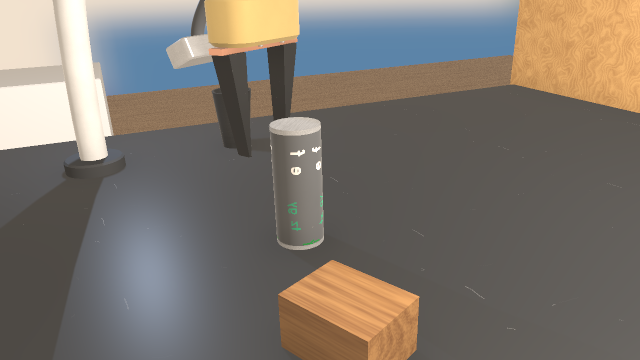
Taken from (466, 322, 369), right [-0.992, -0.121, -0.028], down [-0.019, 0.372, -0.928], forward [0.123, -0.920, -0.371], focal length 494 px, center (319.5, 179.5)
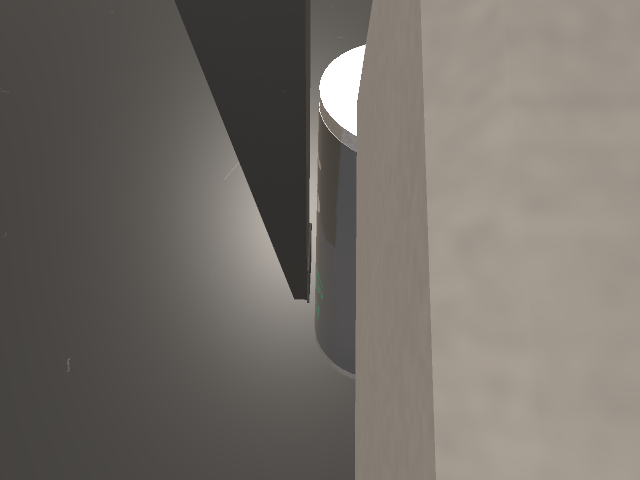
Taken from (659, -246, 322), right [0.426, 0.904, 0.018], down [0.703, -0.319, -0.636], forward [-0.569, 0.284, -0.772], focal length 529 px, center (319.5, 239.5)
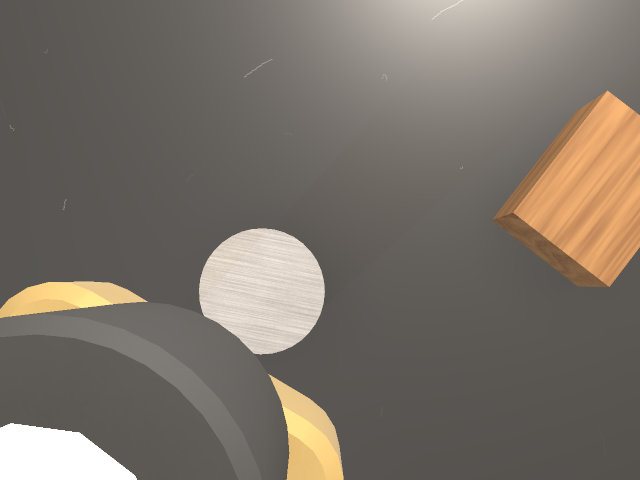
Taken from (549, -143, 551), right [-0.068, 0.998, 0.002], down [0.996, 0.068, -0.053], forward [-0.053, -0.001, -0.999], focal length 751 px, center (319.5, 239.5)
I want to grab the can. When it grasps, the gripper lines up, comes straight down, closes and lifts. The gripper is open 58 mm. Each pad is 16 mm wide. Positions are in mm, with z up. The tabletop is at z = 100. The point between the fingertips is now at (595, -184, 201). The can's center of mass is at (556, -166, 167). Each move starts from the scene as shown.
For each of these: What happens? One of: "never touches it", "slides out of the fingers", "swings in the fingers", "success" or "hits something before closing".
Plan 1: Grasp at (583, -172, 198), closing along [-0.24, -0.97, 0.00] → slides out of the fingers
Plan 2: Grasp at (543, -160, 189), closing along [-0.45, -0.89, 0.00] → success
